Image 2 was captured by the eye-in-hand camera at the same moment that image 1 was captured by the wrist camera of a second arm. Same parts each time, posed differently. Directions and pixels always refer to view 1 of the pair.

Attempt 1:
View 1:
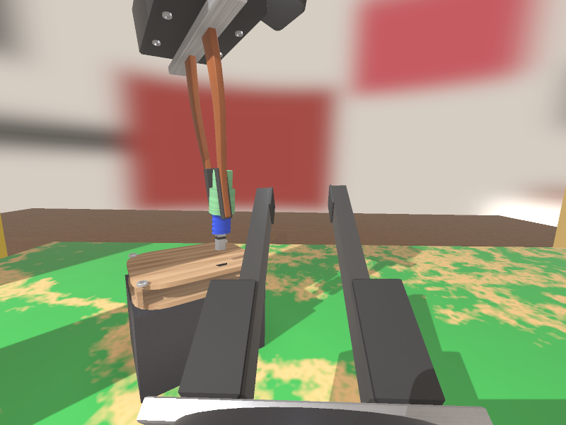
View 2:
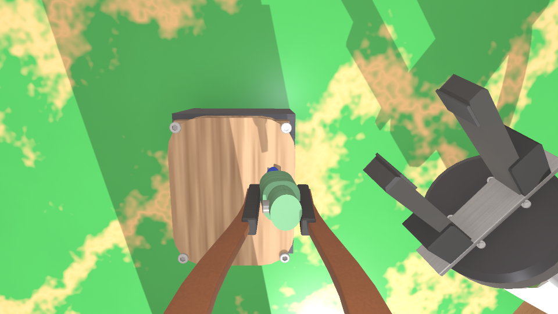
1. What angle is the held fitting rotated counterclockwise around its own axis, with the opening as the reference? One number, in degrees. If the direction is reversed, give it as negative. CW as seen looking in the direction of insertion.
0
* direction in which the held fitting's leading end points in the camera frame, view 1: [-0.08, 0.97, 0.23]

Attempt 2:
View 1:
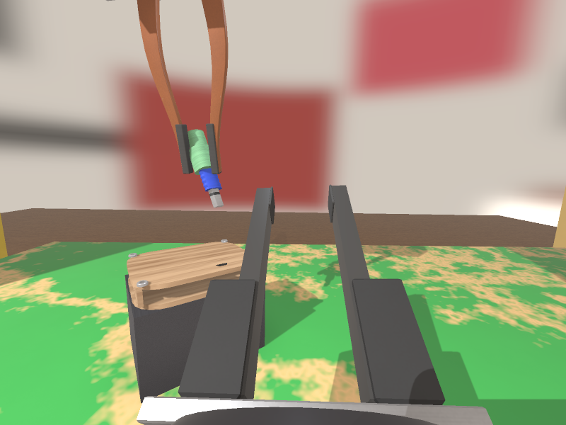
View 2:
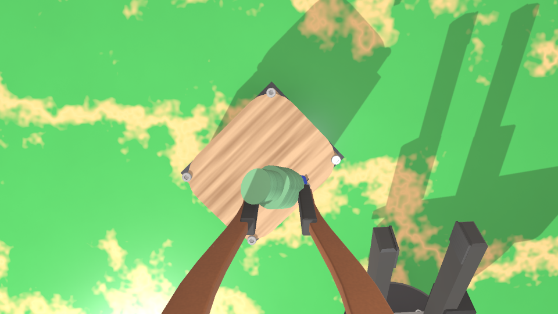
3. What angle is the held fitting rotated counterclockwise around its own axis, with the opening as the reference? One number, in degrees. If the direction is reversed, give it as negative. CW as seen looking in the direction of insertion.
17
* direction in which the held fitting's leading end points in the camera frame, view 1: [0.34, 0.93, -0.10]

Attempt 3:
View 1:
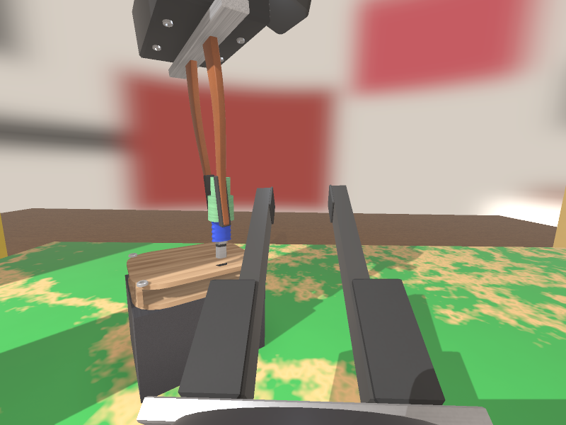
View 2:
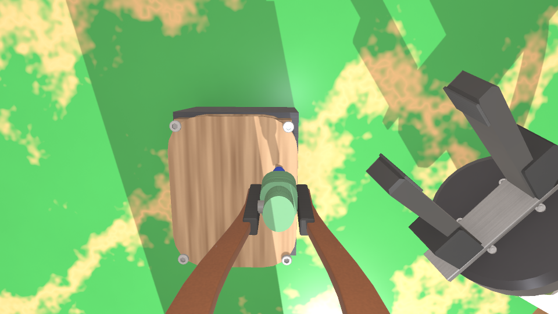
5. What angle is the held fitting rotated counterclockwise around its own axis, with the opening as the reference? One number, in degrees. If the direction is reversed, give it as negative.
0
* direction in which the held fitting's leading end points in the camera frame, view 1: [-0.02, 0.99, 0.17]

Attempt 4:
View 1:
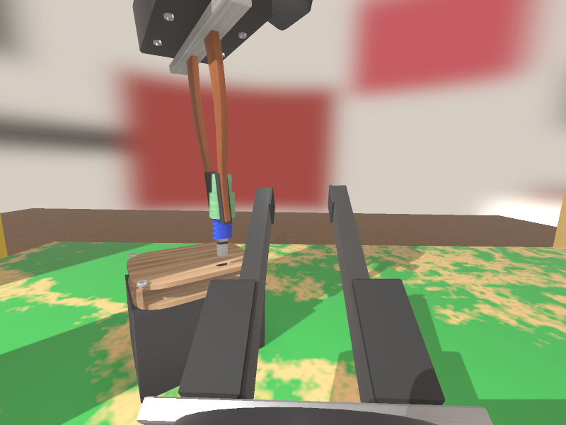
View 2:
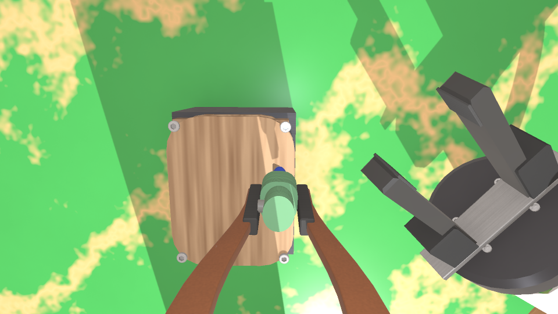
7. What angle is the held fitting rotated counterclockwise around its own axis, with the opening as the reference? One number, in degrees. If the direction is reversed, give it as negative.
-2
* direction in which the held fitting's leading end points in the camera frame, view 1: [-0.02, 0.99, 0.16]
